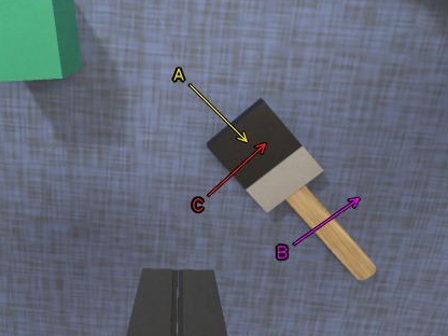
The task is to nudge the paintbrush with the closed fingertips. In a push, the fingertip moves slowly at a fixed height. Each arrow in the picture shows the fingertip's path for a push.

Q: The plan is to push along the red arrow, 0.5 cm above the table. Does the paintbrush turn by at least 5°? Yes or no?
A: Yes
